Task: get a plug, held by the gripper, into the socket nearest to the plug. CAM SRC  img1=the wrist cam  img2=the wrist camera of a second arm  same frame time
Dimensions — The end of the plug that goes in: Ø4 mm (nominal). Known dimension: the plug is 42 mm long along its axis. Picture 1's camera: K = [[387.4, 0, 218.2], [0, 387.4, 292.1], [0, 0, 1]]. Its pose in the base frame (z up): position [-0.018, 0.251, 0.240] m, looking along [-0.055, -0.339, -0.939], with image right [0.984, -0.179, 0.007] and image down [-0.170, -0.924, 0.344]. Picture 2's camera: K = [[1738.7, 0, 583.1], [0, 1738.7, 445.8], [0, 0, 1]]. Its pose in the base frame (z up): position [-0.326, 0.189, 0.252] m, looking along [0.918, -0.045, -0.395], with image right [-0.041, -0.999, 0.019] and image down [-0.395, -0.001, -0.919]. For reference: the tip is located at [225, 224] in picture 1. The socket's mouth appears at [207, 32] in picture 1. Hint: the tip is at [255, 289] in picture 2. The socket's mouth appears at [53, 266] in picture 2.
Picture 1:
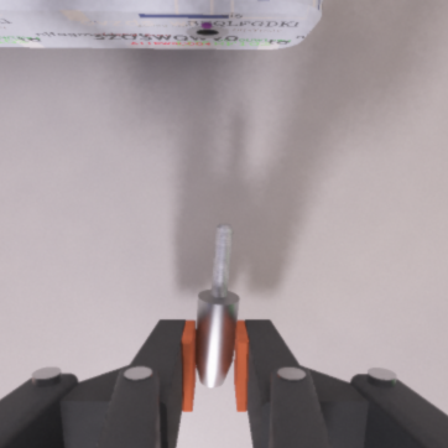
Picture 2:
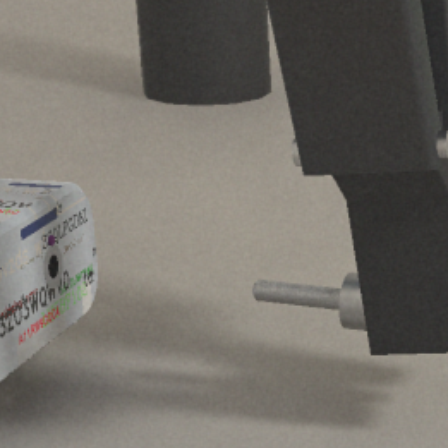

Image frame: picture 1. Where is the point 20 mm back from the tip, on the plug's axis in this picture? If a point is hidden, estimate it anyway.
[218, 304]
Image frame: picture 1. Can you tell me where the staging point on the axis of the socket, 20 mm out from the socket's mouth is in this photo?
[207, 145]
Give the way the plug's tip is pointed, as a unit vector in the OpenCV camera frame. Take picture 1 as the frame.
[0.08, -0.93, -0.36]
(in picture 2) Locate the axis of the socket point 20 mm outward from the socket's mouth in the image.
[157, 273]
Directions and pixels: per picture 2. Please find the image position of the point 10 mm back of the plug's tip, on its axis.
[306, 295]
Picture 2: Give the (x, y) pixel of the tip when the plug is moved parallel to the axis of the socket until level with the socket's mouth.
[63, 277]
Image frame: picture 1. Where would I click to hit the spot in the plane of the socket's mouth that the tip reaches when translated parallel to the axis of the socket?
[227, 37]
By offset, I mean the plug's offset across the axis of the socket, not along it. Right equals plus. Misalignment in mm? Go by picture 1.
3.9 mm
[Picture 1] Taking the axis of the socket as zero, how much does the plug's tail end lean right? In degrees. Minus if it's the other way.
-4
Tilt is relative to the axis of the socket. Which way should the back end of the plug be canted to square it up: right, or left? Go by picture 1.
It should be canted right.
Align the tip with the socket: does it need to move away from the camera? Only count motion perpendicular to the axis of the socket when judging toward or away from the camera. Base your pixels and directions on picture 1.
No
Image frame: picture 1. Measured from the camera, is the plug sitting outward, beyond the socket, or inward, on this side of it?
Outward
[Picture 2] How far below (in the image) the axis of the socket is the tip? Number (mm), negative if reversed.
1.8
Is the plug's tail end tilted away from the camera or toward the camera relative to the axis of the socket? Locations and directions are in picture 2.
Toward
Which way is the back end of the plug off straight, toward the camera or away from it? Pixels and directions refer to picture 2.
Toward the camera, by 3°.
